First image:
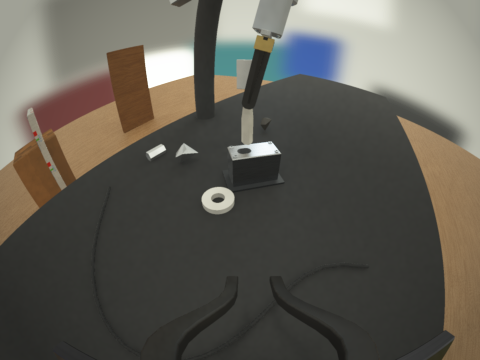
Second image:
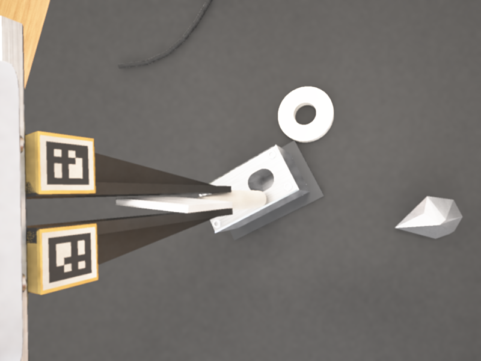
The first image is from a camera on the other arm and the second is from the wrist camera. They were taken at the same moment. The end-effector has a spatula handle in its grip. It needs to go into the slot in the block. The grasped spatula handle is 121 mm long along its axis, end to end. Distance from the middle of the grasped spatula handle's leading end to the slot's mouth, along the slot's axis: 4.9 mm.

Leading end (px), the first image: [247, 143]
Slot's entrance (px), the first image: [244, 150]
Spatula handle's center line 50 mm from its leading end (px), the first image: [247, 111]
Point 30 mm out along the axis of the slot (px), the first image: [244, 132]
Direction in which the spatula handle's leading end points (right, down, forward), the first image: [-0.01, 0.79, 0.62]
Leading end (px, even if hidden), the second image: [256, 198]
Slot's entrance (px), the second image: [260, 180]
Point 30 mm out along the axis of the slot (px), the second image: [246, 178]
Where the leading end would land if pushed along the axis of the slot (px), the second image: [258, 198]
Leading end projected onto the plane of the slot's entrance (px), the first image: [246, 146]
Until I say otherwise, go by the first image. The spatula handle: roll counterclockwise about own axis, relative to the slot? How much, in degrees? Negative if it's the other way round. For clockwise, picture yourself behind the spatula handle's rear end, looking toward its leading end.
-31
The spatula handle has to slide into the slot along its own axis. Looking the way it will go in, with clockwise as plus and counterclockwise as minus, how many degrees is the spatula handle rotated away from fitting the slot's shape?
+31°
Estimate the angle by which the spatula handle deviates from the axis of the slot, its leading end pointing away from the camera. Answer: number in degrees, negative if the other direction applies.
-1
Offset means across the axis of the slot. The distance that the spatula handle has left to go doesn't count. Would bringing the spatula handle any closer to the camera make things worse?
No
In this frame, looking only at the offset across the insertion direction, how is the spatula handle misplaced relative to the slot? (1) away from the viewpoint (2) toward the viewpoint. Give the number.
1
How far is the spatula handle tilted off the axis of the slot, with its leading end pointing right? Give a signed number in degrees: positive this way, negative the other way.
0
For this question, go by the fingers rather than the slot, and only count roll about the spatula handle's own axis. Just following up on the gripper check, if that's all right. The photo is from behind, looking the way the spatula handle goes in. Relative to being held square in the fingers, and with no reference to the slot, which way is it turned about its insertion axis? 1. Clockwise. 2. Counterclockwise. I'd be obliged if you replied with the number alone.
1
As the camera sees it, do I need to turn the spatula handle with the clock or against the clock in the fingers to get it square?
against
